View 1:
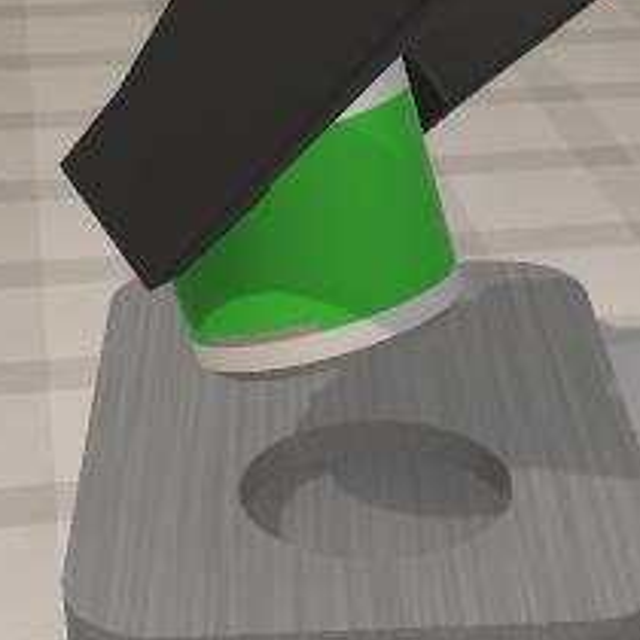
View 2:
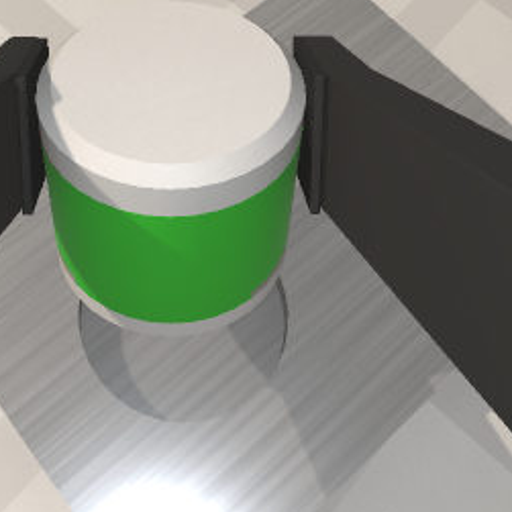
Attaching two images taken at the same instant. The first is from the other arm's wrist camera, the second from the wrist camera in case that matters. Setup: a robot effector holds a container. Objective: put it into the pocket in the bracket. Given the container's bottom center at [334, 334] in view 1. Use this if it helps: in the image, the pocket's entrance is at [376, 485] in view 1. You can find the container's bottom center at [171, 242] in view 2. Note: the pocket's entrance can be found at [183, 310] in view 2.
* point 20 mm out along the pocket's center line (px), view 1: [374, 347]
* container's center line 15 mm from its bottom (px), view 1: [300, 219]
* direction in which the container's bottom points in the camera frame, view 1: [0.24, 0.90, 0.36]
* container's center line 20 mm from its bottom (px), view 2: [171, 152]
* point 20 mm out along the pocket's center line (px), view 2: [187, 275]
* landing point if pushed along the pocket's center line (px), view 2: [169, 284]
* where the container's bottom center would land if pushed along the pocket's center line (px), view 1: [337, 482]
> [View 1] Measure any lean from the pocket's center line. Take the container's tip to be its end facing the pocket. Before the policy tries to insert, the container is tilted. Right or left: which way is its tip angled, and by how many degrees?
Right, 14.8 degrees
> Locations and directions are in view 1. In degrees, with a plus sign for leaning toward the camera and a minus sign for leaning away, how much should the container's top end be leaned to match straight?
+10.4°
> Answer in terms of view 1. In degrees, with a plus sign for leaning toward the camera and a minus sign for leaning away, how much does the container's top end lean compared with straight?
-10.4°
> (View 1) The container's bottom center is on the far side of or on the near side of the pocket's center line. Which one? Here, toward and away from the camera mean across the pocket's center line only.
far side
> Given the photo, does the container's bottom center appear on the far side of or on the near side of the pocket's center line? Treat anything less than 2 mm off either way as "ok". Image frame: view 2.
far side
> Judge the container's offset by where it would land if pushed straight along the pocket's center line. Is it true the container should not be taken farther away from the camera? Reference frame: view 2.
Yes
